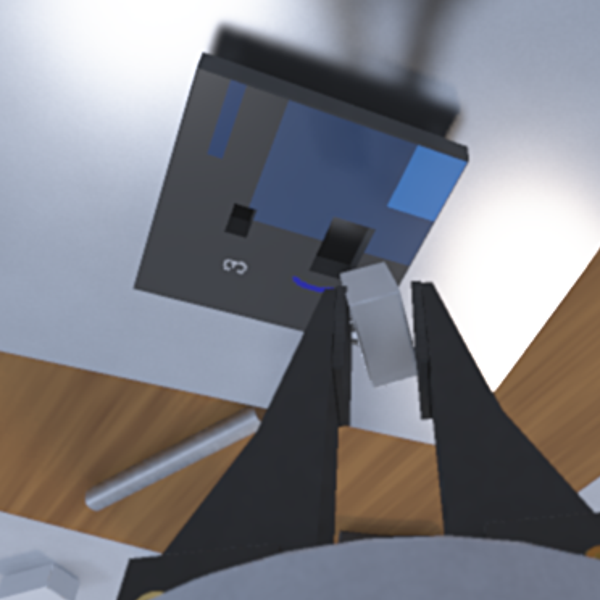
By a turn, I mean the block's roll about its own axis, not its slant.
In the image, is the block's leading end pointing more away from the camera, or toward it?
Away
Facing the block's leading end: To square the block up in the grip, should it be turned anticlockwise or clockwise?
Anticlockwise
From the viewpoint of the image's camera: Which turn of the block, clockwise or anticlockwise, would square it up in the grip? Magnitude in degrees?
Clockwise, 10°
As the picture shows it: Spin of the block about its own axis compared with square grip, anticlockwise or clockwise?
Anticlockwise
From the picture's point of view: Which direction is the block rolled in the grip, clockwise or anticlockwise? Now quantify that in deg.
Anticlockwise, 10°
